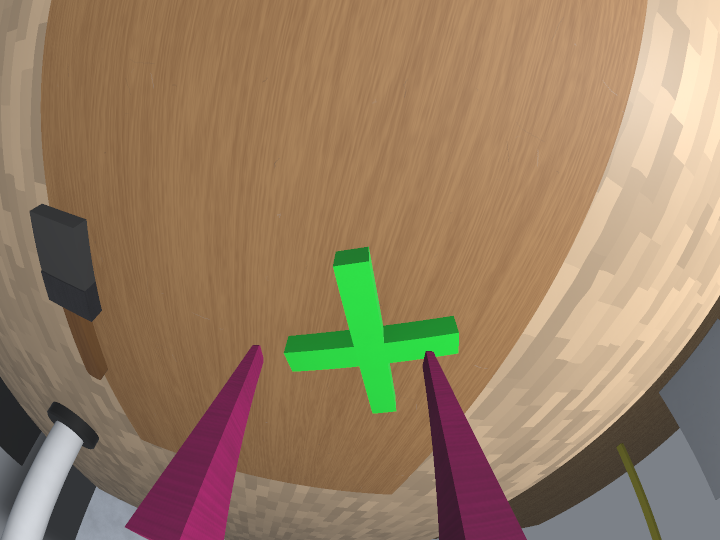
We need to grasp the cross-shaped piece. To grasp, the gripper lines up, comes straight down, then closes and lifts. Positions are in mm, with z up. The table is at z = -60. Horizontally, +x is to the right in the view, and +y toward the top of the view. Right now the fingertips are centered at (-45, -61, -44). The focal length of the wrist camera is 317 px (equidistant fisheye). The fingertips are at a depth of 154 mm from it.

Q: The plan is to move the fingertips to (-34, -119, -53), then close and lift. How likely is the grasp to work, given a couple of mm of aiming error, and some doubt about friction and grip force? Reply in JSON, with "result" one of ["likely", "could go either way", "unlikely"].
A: {"result": "could go either way"}

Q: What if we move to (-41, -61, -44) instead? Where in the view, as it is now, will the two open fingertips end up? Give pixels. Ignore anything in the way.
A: (267, 352) and (430, 357)

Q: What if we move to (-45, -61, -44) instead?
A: (261, 351) and (424, 357)

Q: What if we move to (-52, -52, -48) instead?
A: (246, 333) and (409, 339)

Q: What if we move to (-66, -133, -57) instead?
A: (259, 406) and (376, 414)

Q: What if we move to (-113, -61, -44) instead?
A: (157, 341) and (290, 355)

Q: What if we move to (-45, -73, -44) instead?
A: (266, 366) and (421, 372)
